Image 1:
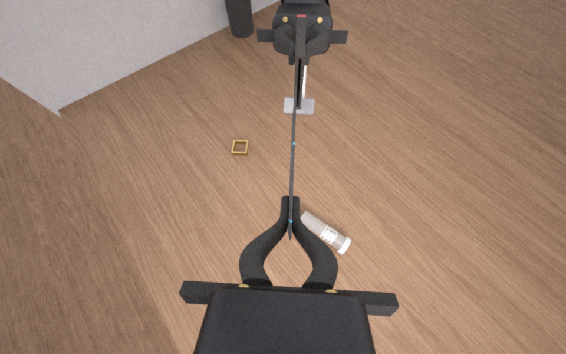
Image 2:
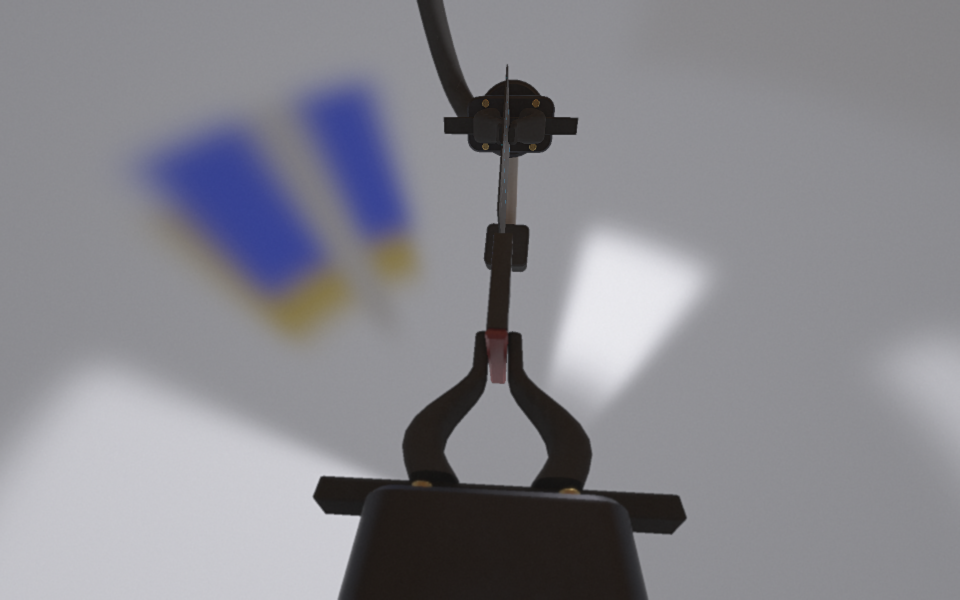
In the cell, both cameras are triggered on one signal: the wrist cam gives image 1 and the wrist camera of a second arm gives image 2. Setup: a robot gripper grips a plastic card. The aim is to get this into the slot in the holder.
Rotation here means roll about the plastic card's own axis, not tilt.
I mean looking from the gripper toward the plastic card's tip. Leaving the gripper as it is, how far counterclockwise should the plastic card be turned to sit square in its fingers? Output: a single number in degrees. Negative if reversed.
2

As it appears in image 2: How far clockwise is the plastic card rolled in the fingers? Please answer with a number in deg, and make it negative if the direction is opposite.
-2

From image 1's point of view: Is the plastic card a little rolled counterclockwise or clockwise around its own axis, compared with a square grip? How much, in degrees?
Clockwise, 2 degrees
